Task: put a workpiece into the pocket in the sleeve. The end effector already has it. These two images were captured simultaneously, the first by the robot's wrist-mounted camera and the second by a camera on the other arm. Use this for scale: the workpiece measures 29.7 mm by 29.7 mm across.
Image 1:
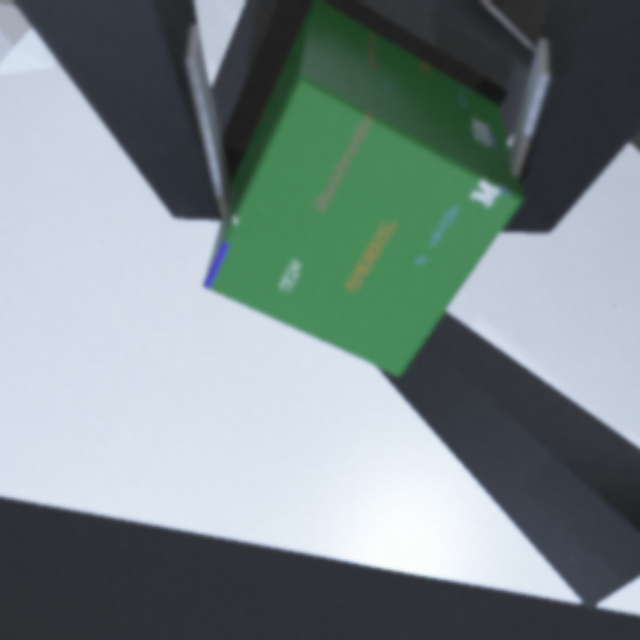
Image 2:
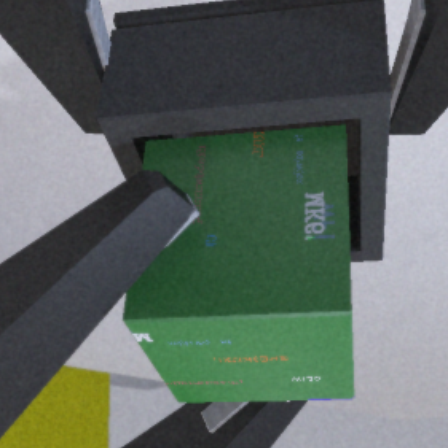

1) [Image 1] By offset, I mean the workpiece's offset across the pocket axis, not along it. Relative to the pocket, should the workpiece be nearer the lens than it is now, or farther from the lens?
Nearer

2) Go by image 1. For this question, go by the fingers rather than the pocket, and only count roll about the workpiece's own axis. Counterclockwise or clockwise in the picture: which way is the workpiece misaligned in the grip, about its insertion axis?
clockwise

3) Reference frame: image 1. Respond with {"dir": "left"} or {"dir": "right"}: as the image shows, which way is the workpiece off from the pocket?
{"dir": "right"}
